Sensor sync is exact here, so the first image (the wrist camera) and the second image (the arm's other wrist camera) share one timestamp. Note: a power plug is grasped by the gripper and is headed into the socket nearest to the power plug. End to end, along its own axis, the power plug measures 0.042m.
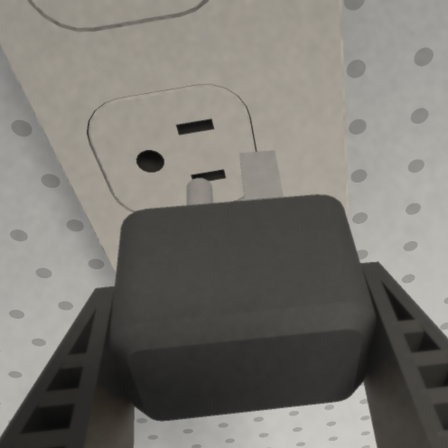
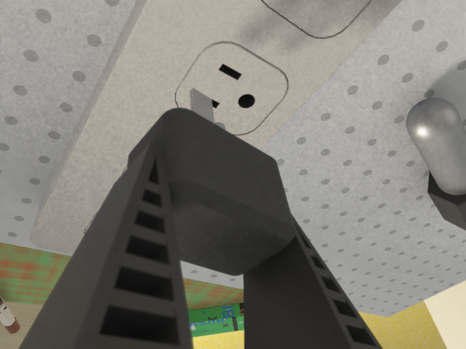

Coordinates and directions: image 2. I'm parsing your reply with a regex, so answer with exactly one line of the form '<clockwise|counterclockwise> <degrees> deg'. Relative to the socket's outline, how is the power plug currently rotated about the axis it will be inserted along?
clockwise 6 deg
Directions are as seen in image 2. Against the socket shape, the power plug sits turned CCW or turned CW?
CW
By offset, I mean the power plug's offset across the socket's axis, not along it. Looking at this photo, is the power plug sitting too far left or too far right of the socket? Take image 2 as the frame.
It's sitting too far left.
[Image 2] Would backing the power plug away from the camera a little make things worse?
No
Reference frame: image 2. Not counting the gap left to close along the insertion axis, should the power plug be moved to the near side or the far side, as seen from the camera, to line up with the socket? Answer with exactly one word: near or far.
far
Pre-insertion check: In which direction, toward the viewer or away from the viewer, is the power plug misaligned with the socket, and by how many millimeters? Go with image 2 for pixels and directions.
Toward the viewer, 4.5 mm
